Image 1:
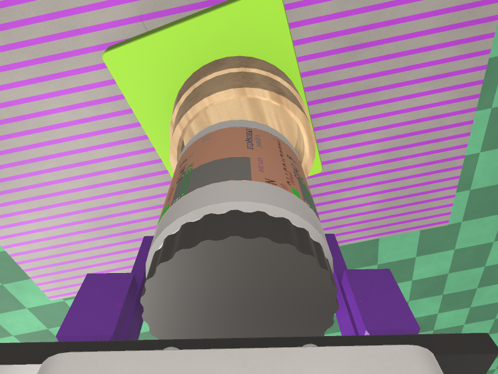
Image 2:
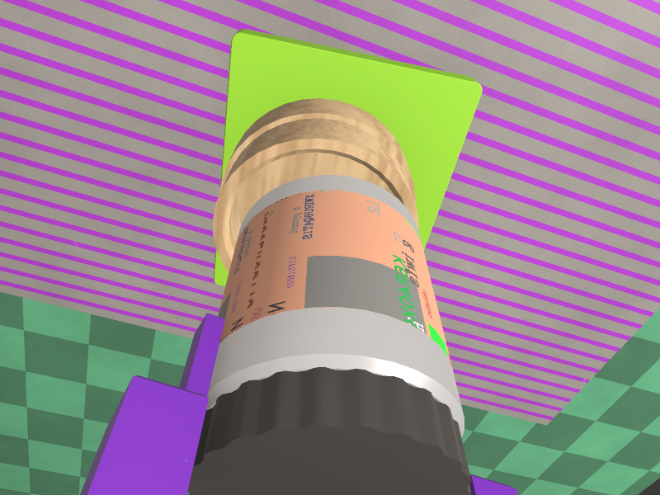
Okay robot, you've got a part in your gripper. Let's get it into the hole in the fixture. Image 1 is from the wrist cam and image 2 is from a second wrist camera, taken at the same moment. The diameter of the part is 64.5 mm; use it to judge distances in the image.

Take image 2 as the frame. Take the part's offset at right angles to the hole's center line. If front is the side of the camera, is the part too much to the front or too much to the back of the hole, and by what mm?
Too much to the front, 2.2 mm.
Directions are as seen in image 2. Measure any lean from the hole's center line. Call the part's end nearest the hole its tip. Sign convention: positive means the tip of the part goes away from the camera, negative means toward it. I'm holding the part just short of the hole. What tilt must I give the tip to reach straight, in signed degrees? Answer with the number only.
7
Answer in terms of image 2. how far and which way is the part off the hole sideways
4.9 mm right
